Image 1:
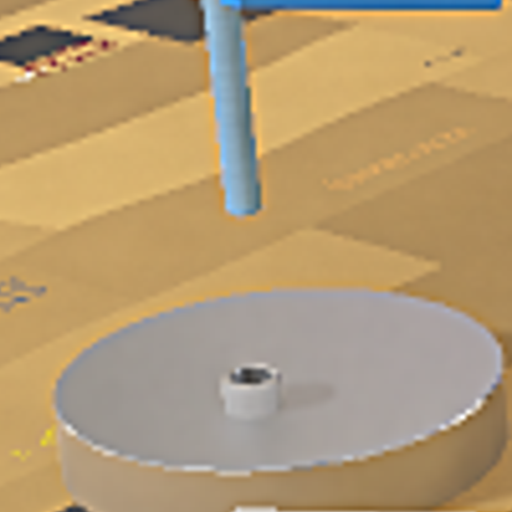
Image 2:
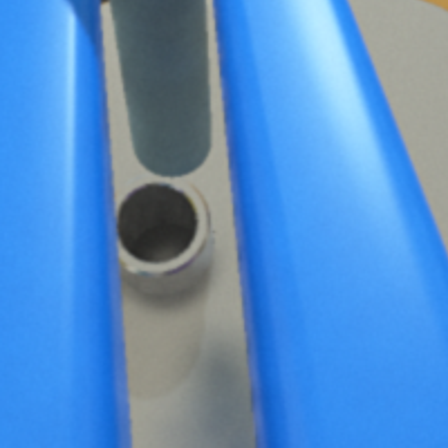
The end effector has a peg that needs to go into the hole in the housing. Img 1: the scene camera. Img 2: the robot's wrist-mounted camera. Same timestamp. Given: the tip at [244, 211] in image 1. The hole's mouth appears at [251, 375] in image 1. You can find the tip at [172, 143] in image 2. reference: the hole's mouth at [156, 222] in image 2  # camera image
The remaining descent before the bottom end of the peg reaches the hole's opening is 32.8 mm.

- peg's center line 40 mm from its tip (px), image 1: [223, 17]
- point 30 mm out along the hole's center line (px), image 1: [239, 235]
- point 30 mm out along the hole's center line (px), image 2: [128, 116]
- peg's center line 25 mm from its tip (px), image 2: [160, 19]
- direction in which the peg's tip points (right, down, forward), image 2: [0.01, 0.49, 0.87]
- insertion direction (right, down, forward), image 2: [0.05, 0.49, 0.87]
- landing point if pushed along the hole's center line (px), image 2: [195, 256]
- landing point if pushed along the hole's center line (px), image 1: [258, 363]
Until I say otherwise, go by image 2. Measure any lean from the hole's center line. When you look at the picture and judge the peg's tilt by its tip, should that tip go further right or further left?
The tip should go further right.
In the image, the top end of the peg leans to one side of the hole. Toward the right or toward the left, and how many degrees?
Toward the right, 2.2°
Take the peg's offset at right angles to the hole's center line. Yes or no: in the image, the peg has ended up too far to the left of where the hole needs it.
No
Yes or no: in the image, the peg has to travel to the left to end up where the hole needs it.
Yes
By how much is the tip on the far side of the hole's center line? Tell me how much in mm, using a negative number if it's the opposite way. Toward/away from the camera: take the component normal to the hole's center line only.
-4.6
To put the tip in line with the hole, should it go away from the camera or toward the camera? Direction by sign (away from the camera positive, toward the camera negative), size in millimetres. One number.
4.6
